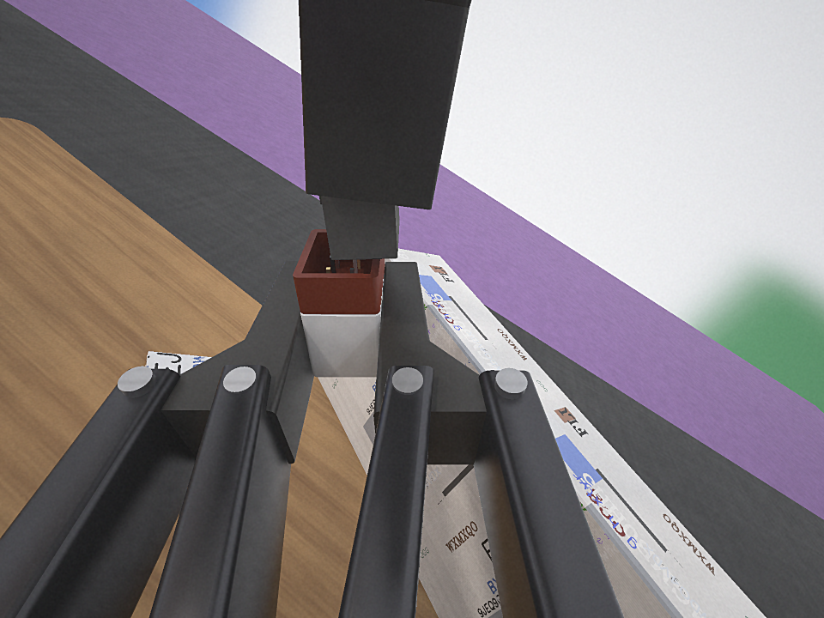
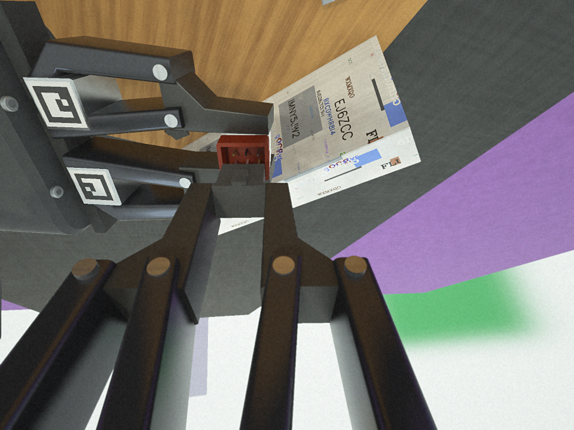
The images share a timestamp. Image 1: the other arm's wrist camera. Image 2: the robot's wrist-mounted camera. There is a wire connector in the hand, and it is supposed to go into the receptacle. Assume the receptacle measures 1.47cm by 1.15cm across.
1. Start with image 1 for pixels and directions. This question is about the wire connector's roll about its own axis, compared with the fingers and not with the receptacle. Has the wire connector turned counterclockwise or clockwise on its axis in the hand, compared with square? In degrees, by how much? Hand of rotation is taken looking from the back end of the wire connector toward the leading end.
0°
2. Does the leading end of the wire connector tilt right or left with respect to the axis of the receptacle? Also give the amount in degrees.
Right, 2°
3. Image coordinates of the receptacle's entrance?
[341, 251]
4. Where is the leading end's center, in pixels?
[368, 240]
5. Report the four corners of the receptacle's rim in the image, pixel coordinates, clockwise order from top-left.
[317, 232], [376, 232], [370, 273], [301, 273]
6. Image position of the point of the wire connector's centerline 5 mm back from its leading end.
[365, 213]
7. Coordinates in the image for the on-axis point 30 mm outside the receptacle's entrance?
[320, 57]
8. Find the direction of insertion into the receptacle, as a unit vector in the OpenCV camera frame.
[-0.01, 0.79, 0.61]
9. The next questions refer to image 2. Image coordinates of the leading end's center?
[244, 177]
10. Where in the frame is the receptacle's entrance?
[243, 162]
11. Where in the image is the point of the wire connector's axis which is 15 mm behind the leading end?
[240, 199]
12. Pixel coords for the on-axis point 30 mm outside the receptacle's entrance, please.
[232, 212]
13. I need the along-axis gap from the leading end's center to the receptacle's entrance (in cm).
0.21 cm
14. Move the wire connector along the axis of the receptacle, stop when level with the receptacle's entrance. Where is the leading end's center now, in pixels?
[245, 175]
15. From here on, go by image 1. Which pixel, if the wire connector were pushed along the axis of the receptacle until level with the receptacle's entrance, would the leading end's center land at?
[368, 250]
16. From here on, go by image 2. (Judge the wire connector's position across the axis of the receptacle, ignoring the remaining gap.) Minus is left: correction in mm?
-1.5 mm
